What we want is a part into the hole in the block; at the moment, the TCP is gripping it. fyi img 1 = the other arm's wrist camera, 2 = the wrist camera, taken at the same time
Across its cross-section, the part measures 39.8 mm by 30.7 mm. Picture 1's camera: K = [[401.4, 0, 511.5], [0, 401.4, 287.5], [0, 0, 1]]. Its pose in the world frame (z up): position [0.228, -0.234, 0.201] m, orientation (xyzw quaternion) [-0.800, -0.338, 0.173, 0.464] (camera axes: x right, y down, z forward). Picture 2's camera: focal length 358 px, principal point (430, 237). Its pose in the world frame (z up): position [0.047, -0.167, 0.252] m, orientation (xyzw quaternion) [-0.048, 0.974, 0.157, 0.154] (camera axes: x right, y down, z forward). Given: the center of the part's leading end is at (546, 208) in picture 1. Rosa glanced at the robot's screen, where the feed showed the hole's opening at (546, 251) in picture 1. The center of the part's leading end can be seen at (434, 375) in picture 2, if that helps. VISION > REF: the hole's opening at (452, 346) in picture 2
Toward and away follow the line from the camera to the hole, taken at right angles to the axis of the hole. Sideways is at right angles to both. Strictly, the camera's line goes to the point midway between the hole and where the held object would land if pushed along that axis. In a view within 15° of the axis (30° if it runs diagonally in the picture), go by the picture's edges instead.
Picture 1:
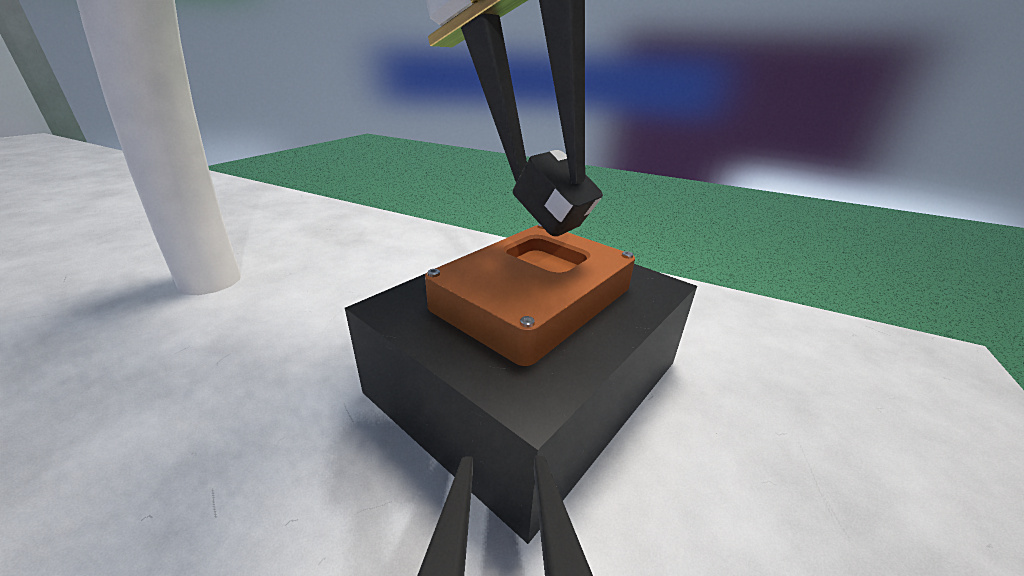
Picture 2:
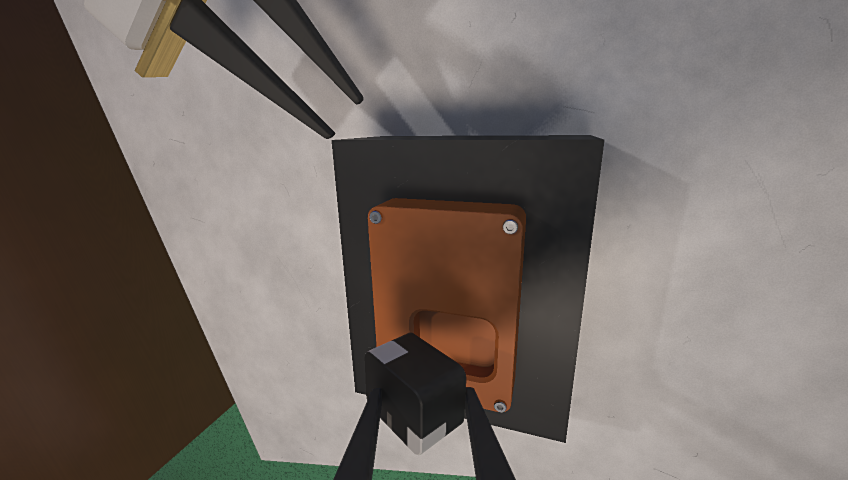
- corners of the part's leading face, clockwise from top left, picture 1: (509, 190), (541, 180), (582, 224), (552, 238)
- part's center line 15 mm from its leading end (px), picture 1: (558, 189)
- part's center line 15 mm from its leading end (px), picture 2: (408, 390)
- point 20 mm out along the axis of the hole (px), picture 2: (441, 369)
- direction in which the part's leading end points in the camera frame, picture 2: [0.75, -0.19, 0.64]
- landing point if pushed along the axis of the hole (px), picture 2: (451, 339)
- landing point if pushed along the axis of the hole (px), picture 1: (543, 253)

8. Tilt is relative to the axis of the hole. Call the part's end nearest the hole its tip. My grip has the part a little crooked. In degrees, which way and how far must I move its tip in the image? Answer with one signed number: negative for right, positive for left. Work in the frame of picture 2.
28°

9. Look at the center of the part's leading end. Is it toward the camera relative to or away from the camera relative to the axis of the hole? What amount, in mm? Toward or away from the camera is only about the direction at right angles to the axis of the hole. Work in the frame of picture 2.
3.7 mm toward

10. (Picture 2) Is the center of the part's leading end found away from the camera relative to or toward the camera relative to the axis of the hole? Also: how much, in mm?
3.7 mm toward

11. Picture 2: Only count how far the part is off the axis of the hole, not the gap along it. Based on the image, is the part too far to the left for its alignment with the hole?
Yes

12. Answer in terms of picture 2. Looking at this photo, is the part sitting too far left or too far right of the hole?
It's sitting too far left.

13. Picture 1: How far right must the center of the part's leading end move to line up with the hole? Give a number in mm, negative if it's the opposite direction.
2.1

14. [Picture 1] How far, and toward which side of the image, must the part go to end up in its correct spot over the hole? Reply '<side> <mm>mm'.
right 2.1mm

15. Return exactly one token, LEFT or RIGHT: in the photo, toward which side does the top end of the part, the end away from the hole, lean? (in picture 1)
RIGHT
